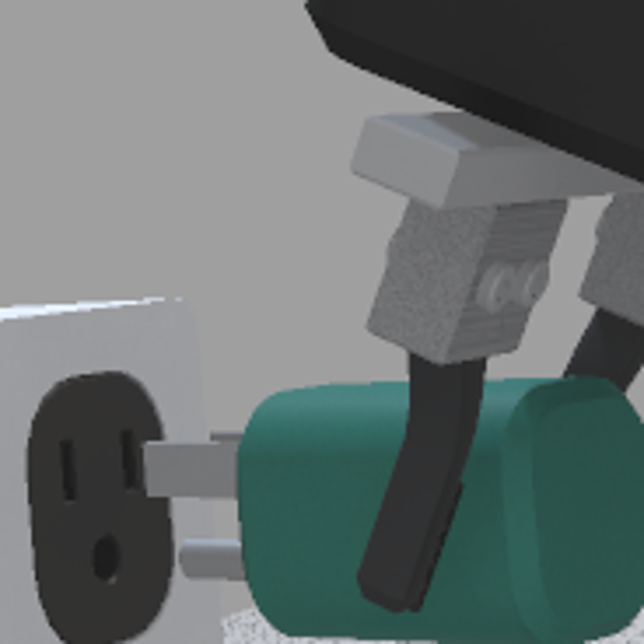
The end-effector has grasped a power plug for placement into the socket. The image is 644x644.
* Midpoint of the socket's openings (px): [103, 509]
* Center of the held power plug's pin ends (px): [184, 507]
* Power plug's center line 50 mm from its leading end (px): [562, 510]
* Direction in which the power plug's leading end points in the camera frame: [-0.69, 0.09, 0.72]
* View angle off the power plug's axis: 52°
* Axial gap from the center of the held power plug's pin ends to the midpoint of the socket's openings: 11.3 mm
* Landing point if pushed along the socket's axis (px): [103, 508]
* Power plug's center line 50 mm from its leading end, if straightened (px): [583, 506]

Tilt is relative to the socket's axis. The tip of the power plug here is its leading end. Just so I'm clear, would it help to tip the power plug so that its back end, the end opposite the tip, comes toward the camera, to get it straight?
No

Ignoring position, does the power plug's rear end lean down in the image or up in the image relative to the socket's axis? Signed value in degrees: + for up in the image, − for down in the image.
0

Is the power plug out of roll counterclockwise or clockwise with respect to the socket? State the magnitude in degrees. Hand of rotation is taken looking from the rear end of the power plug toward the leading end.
0°
